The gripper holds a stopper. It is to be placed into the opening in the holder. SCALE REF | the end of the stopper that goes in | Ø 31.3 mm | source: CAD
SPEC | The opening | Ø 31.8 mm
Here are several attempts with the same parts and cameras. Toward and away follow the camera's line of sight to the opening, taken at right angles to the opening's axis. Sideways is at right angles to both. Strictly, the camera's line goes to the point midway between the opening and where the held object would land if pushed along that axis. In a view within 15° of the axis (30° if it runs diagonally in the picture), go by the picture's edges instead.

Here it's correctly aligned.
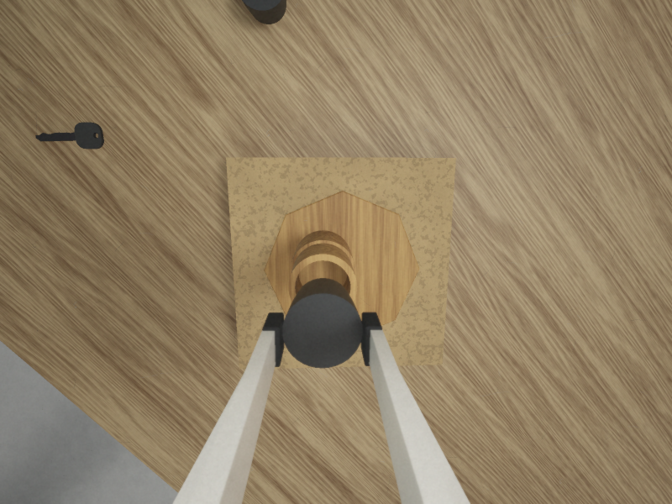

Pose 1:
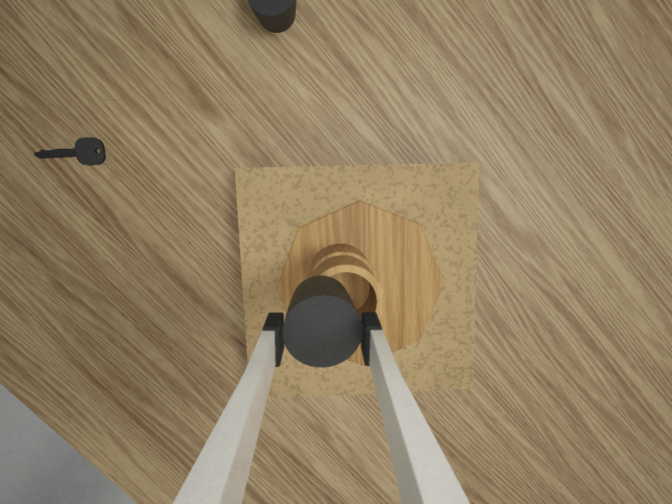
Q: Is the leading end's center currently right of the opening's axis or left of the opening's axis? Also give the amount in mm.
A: Left, 13 mm
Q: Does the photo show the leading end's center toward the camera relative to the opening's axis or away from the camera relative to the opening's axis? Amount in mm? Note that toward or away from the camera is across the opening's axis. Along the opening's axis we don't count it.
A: Toward, 3 mm
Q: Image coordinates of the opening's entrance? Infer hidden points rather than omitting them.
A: (346, 302)
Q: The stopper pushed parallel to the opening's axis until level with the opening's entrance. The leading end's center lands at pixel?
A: (320, 299)
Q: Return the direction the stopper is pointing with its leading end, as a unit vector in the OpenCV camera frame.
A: [-0.08, -0.27, 0.96]
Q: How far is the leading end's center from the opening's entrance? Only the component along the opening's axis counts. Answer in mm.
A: 5 mm

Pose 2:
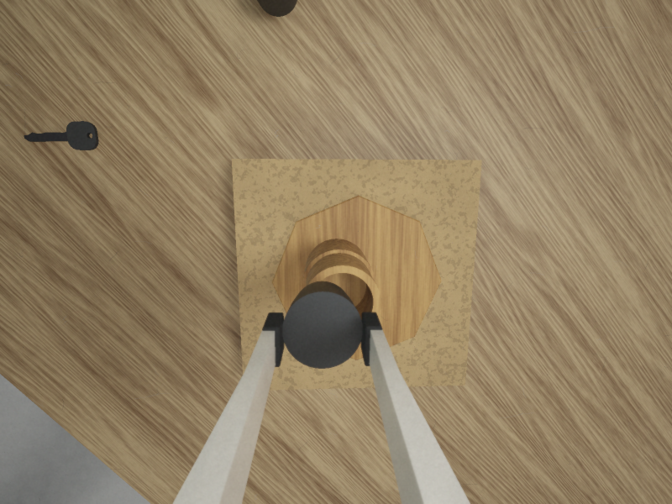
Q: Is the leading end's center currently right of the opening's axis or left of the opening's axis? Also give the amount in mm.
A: Left, 10 mm
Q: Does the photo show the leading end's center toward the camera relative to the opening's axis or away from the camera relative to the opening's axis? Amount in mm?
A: Away, 1 mm
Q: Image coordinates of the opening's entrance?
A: (342, 303)
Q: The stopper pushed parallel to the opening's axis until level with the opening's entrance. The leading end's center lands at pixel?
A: (322, 306)
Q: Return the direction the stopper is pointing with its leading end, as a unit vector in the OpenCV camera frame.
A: [-0.05, -0.14, 0.99]
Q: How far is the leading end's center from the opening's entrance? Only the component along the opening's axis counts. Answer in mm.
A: 3 mm

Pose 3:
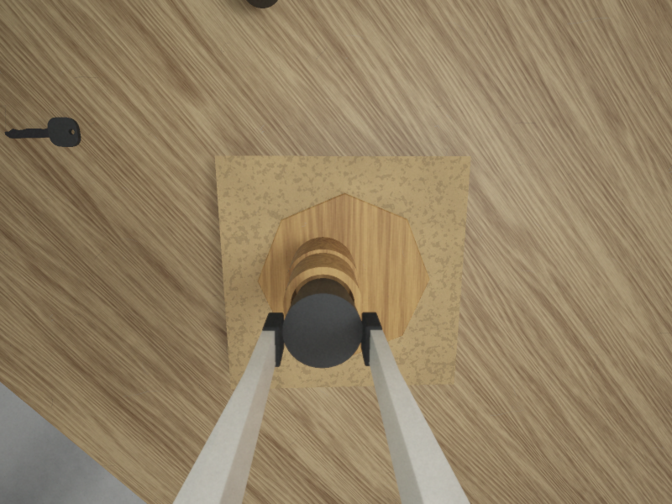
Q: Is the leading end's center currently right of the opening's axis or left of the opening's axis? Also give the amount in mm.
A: 0 mm
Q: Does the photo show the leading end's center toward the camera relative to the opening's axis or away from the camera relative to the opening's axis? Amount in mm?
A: 0 mm
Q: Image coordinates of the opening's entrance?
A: (322, 305)
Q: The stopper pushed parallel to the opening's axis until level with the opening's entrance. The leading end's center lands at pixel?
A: (322, 305)
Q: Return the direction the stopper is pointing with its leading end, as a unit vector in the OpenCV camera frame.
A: [-0.04, -0.21, 0.98]
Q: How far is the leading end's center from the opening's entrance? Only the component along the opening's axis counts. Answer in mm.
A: 0 mm

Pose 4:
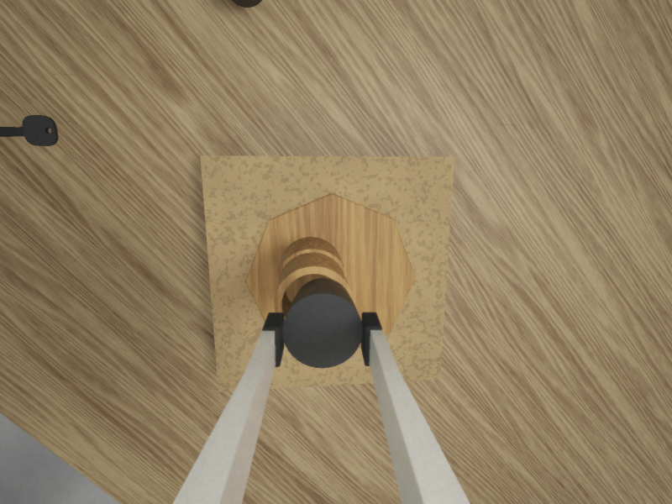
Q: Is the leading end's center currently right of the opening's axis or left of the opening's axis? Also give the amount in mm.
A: Right, 4 mm
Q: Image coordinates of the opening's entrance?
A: (313, 304)
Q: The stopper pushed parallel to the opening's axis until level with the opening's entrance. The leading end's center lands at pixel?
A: (322, 303)
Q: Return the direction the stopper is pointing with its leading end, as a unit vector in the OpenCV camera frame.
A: [-0.04, -0.21, 0.98]
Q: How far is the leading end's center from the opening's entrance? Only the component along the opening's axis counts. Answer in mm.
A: 2 mm

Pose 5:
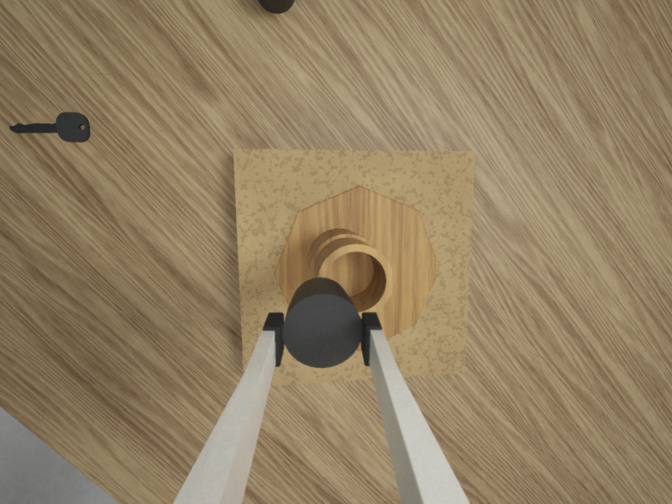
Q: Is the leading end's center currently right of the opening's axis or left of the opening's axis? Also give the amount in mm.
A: Left, 21 mm
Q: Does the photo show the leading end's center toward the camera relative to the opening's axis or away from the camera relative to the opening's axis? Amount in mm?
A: Away, 1 mm
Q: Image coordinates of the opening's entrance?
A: (355, 282)
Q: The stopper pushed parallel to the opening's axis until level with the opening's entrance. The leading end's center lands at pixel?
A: (319, 302)
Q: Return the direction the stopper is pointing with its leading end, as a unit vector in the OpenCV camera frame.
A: [-0.09, -0.23, 0.97]
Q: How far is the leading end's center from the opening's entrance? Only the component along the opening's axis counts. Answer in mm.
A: 4 mm

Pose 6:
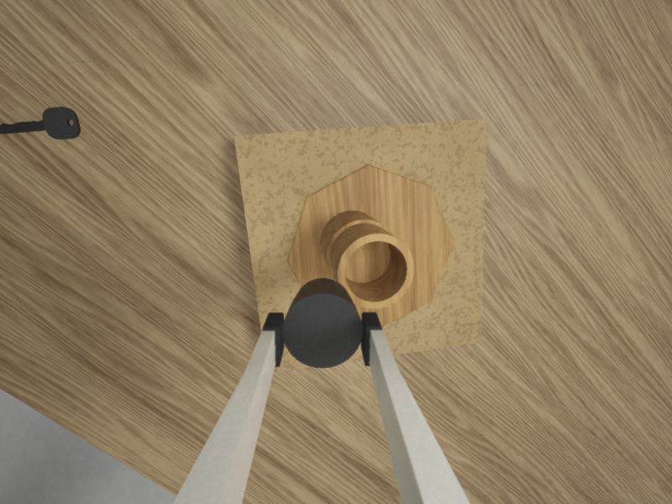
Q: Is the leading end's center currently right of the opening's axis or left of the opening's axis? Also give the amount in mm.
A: Left, 31 mm
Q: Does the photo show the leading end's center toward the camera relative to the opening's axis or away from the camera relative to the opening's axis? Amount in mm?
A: Away, 2 mm
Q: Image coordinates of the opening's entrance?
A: (376, 272)
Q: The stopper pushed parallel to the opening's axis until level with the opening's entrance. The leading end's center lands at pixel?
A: (322, 303)
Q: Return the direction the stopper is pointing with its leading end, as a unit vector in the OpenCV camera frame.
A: [-0.04, -0.21, 0.98]
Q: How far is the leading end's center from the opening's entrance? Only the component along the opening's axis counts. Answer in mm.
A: 2 mm

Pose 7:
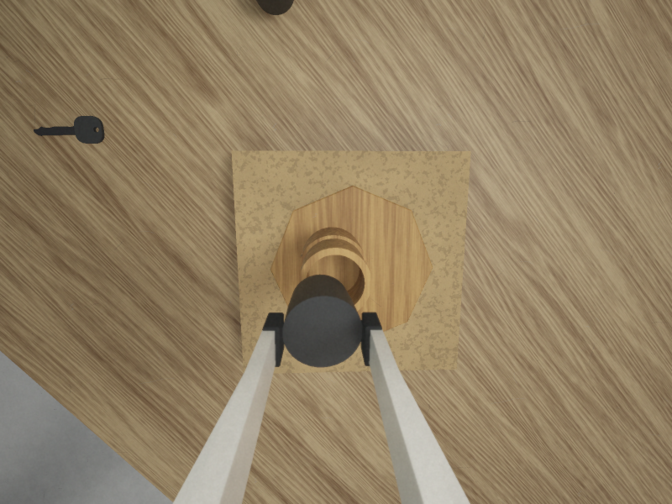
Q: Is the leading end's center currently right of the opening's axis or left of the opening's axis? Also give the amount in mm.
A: Left, 8 mm
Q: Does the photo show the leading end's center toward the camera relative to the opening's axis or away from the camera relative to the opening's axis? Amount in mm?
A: Away, 4 mm
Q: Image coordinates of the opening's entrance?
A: (335, 283)
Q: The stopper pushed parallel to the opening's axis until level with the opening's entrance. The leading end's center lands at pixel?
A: (320, 291)
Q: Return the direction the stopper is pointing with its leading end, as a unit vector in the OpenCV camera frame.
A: [-0.09, -0.30, 0.95]
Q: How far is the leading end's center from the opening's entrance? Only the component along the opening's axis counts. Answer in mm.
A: 16 mm
